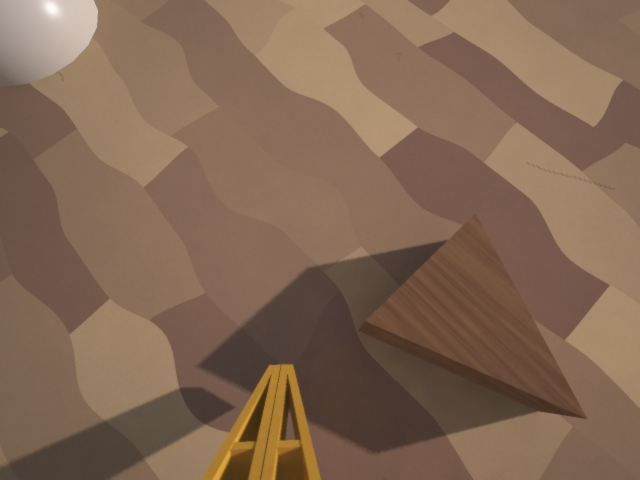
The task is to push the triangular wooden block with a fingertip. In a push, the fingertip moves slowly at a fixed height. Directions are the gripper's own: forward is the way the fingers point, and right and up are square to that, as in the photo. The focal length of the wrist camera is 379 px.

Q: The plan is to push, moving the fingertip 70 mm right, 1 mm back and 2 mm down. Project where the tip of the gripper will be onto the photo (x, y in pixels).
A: (562, 377)

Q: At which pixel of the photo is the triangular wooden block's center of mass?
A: (458, 317)

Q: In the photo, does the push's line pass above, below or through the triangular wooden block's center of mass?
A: Below it

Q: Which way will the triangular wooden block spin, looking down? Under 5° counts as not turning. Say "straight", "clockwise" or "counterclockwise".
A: counterclockwise

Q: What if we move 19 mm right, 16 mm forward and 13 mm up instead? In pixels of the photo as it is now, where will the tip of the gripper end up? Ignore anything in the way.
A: (351, 306)
